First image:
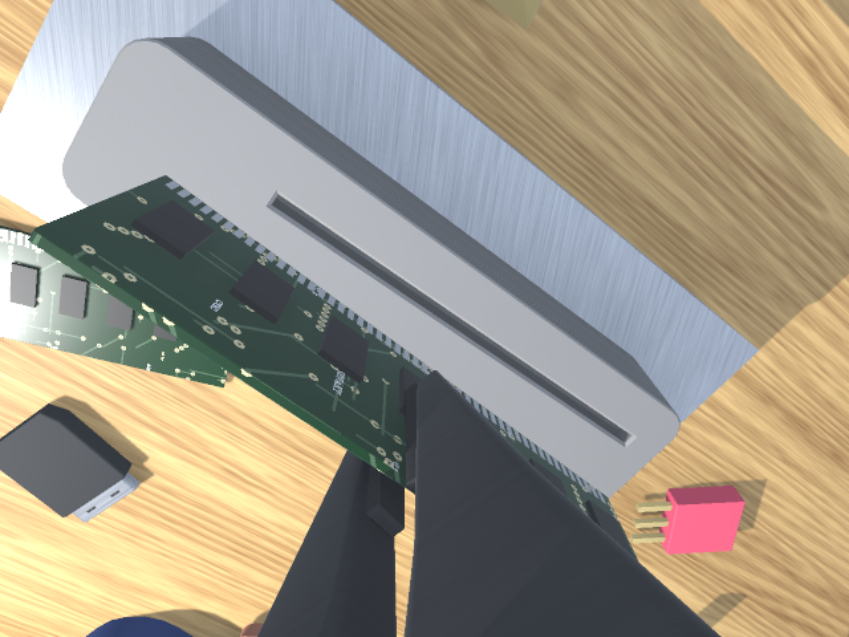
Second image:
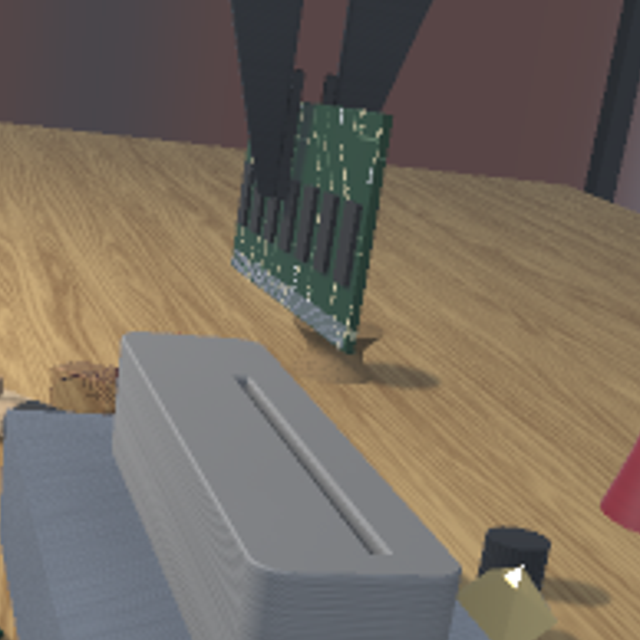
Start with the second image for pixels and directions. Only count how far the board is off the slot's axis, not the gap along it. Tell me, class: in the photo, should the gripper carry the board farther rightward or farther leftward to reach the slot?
It should carry it farther rightward.

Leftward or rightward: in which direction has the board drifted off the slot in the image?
Leftward

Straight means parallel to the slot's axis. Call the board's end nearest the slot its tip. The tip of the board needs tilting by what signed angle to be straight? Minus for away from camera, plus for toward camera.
-4.0°

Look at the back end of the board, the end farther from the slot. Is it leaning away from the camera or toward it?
Away

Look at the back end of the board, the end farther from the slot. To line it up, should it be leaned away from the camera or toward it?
Toward it

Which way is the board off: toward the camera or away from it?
Away from the camera, 15 mm.

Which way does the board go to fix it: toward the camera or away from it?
Toward the camera, 15 mm.
